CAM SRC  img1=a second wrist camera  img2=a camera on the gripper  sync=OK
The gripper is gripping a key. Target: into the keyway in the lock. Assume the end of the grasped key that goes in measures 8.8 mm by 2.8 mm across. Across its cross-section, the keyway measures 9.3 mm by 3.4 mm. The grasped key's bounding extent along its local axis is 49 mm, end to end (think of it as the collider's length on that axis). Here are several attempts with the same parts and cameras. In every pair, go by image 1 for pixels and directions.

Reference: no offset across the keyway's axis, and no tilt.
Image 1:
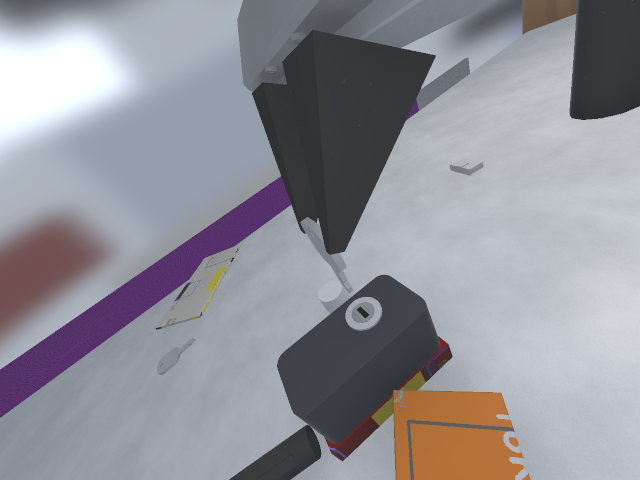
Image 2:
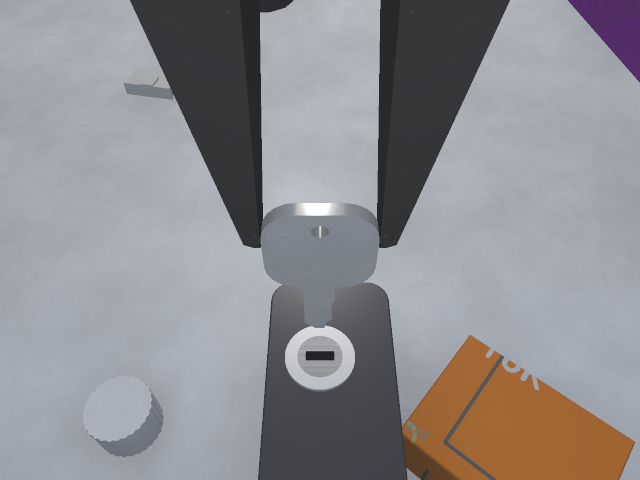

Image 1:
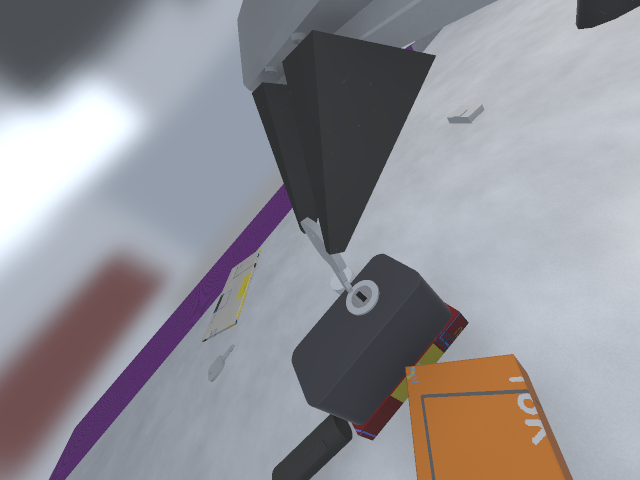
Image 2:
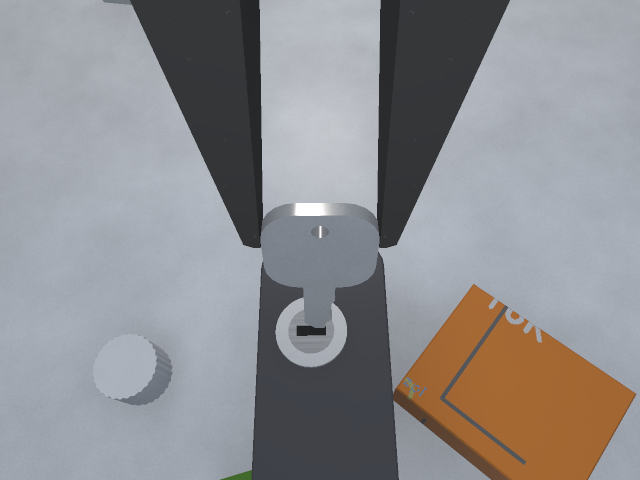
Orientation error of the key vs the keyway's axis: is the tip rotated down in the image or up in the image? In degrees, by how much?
14° down
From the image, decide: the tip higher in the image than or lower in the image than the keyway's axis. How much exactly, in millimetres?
2 mm lower
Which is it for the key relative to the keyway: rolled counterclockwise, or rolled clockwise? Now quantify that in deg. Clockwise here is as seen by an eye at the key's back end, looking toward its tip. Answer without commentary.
0°

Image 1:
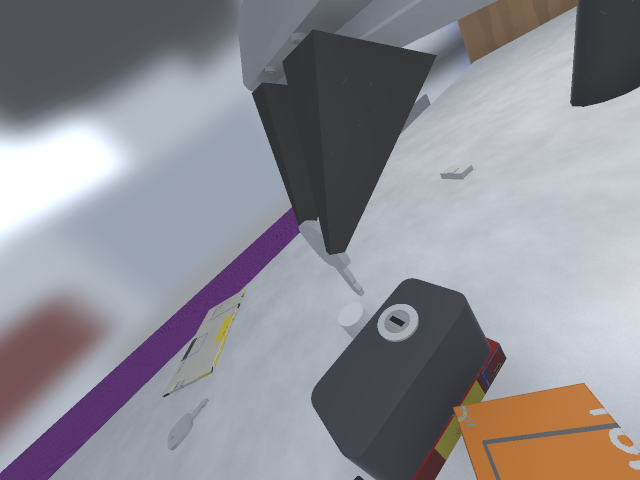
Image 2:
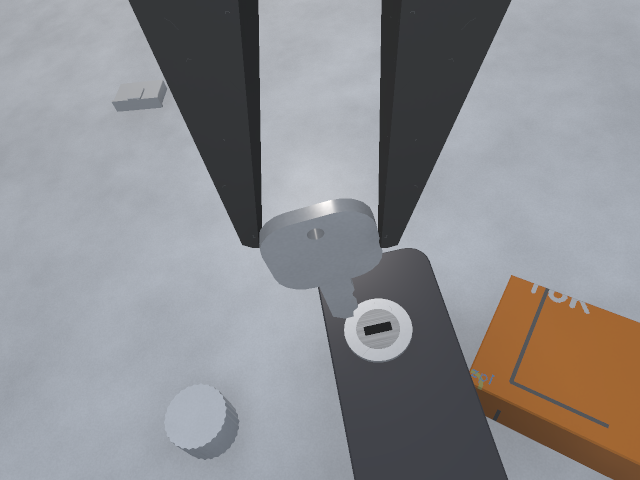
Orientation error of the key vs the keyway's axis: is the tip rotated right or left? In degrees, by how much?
1° right
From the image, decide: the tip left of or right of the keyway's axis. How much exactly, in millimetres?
6 mm left
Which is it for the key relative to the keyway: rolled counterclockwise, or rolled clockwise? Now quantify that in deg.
0°
